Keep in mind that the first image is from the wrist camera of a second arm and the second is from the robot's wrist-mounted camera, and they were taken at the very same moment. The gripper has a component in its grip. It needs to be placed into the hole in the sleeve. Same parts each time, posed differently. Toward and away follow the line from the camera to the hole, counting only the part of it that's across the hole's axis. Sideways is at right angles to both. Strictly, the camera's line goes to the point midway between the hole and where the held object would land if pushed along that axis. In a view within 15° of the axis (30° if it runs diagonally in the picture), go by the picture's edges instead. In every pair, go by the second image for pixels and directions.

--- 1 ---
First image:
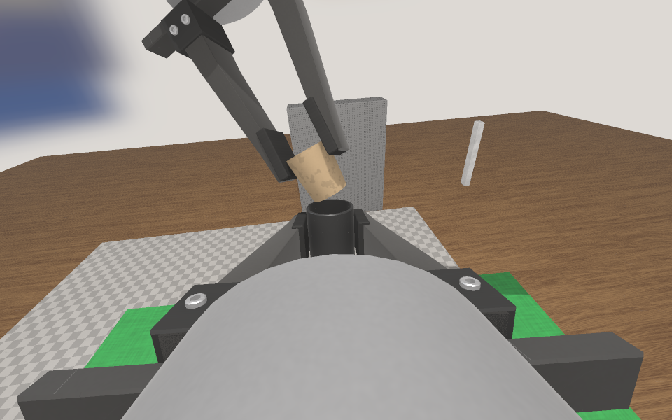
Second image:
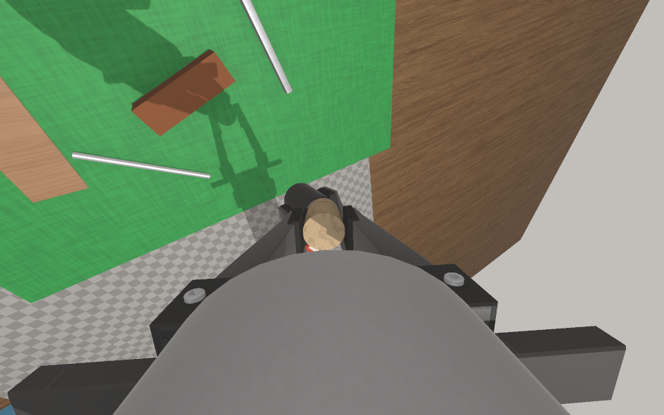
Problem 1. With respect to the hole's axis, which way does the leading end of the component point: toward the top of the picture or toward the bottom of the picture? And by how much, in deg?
Up, 20°
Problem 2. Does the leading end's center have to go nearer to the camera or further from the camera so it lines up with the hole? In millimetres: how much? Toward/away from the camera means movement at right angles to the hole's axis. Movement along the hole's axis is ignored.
Further, 3.0 mm
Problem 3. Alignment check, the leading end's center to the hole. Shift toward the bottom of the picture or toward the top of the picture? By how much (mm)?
Down, 2.6 mm
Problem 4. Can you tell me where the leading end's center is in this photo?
(322, 212)
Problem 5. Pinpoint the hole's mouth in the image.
(319, 214)
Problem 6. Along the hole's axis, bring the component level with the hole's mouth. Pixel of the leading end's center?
(318, 208)

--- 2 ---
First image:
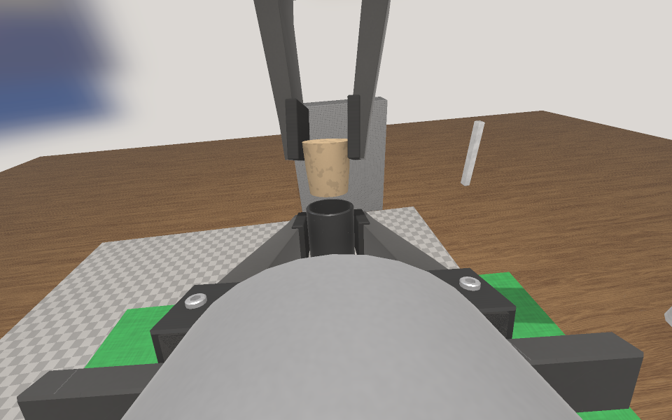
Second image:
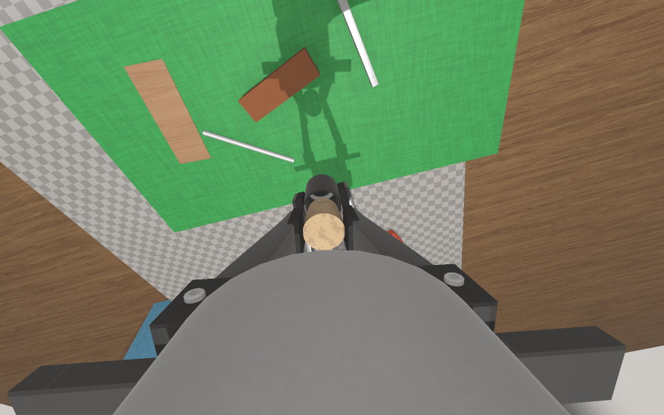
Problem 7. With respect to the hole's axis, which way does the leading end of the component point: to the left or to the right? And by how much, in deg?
0°
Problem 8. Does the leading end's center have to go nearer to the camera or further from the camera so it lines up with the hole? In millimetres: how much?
0.0 mm
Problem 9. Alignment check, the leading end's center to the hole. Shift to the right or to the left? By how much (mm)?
0.0 mm
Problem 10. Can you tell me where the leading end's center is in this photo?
(322, 212)
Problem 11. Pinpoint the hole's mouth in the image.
(322, 206)
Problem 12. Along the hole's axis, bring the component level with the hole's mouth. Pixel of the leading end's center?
(322, 206)

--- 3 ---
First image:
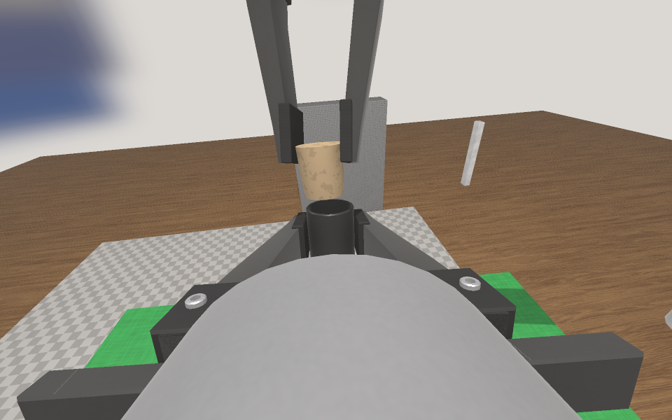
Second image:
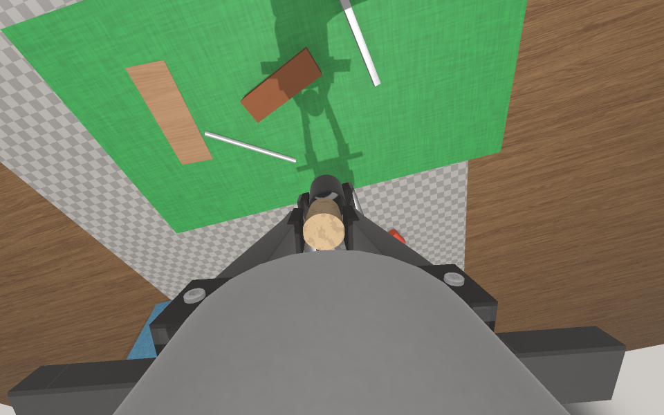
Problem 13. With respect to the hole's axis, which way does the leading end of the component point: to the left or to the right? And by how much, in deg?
Right, 2°
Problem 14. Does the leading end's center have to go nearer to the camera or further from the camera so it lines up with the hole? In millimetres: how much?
Further, 0.2 mm
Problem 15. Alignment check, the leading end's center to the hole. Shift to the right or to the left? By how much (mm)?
Right, 2.6 mm
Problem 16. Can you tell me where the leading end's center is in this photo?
(324, 212)
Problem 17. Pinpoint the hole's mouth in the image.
(327, 207)
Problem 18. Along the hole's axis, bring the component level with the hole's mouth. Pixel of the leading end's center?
(323, 207)

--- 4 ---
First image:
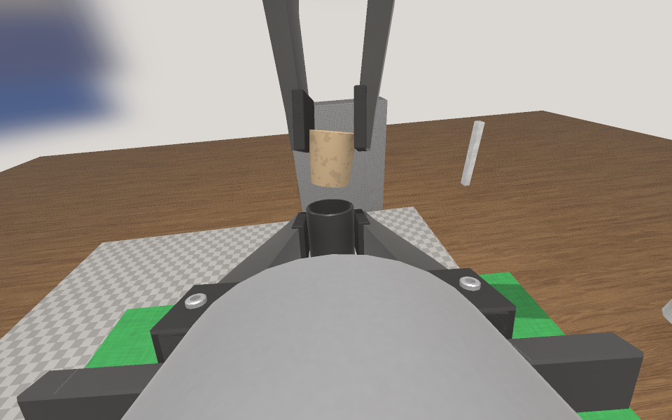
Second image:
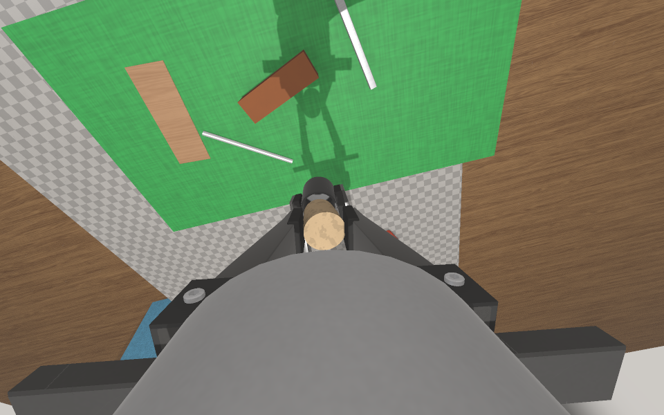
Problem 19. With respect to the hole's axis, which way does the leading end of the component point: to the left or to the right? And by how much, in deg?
Left, 7°
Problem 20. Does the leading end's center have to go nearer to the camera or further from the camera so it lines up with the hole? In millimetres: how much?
Further, 2.3 mm
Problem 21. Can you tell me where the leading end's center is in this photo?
(319, 213)
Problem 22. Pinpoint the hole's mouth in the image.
(319, 208)
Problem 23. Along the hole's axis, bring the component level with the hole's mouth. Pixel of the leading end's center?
(319, 205)
